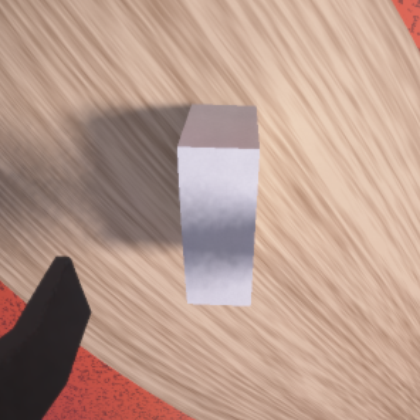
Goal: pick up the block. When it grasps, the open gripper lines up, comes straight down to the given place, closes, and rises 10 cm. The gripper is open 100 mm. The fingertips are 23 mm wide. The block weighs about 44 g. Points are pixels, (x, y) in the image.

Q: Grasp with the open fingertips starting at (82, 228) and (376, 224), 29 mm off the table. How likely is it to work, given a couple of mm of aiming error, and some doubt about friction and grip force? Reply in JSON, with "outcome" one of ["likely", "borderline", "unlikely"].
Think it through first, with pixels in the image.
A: Way in: clear.
The fingers overlap it by 6 mm from their tips.
Width at the pads: 22 mm
Once gripped, the pads press on it head-on.
Weight: about 44 g
Center of mass: (220, 206), 2 mm horizontally from the middle of where it's gripped
The pads can hold that.
Answer: {"outcome": "likely"}
